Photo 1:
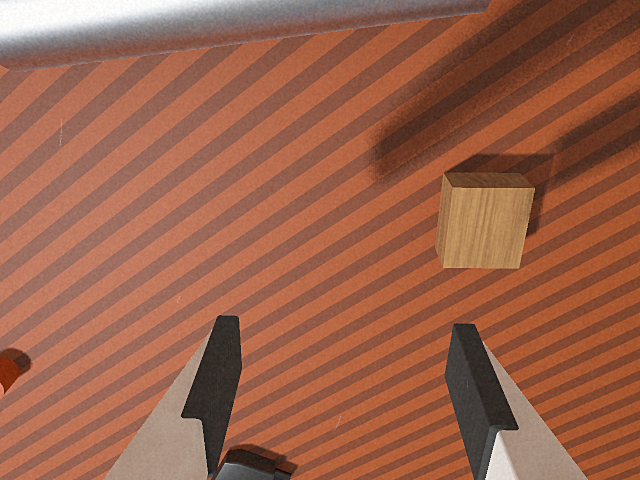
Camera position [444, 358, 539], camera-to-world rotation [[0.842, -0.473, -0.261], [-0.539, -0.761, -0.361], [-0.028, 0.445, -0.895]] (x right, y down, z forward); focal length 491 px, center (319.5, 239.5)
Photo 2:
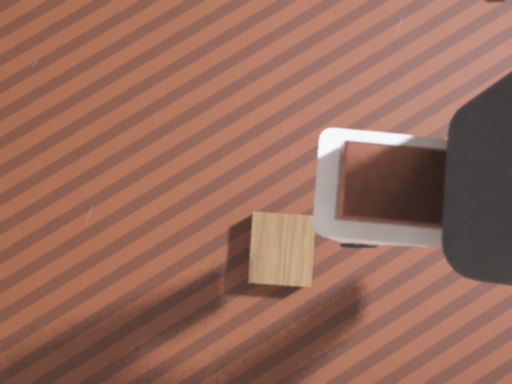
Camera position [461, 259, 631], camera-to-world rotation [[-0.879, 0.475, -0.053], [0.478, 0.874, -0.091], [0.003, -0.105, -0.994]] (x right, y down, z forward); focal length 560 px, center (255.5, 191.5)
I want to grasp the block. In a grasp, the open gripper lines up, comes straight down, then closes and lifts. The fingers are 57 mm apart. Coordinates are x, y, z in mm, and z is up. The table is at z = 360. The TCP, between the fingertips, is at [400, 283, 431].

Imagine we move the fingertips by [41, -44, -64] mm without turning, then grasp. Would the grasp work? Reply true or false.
false

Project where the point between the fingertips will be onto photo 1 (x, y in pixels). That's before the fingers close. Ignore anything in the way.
[485, 276]
